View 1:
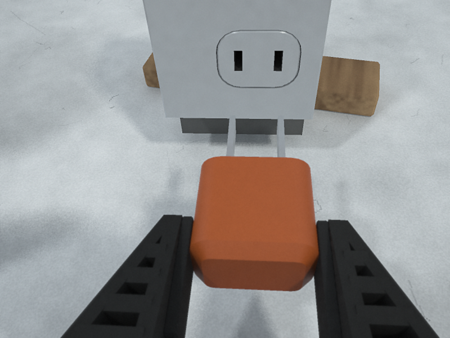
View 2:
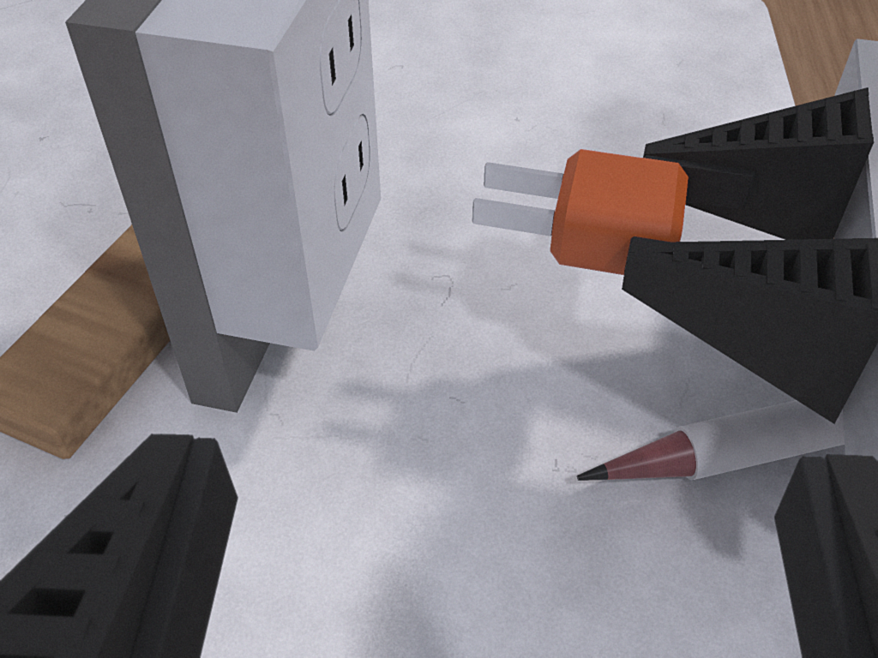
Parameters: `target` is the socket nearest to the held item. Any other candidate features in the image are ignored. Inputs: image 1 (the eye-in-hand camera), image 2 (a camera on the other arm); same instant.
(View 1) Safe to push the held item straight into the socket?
Yes. It's lined up and straight, so push it straight in.

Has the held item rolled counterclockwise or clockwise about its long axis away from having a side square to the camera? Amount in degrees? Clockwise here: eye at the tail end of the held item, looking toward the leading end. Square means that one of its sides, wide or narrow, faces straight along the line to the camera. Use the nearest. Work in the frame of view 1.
0.0°
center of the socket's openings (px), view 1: (258,61)
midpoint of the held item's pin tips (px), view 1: (256,123)
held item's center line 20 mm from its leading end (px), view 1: (255,180)
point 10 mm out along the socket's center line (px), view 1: (257,80)
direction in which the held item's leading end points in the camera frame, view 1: [0.07, -0.75, 0.66]
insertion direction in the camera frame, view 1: [0.07, -0.75, 0.66]
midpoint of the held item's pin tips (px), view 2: (478,192)
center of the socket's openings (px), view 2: (353,172)
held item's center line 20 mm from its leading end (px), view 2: (567,206)
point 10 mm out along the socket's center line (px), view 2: (395,179)
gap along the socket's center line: 29.5 mm
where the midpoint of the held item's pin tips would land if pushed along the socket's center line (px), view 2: (352,173)
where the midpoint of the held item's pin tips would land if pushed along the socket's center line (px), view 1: (257,61)
